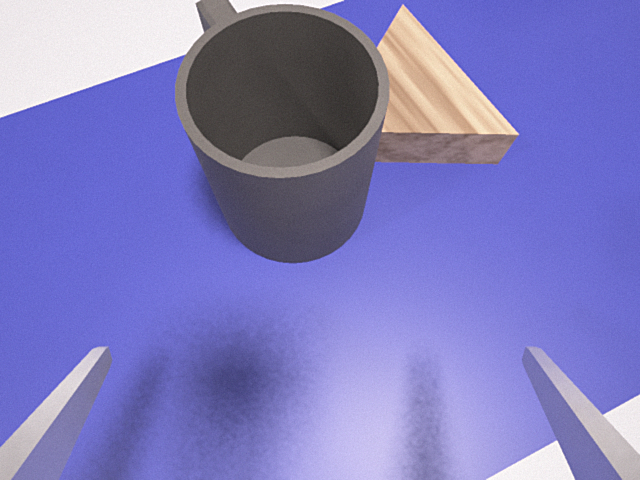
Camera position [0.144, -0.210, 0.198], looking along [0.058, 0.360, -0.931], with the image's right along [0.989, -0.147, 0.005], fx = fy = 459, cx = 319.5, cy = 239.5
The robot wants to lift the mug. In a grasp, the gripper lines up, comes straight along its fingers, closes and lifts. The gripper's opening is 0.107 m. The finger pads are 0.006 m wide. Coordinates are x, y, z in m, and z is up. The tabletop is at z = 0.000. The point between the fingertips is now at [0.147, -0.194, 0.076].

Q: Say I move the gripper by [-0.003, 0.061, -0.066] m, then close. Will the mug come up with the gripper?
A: No

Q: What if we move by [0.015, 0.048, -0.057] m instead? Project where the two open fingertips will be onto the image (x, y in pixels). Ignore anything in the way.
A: [207, 248] and [464, 248]

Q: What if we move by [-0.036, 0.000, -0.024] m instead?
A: [22, 381] and [375, 381]

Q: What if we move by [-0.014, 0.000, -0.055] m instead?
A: [133, 379] and [423, 379]

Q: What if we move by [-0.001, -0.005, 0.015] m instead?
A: [77, 369] and [554, 368]

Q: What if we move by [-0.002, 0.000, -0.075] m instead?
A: [182, 378] and [442, 378]

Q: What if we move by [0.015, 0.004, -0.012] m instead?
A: [181, 338] and [552, 338]
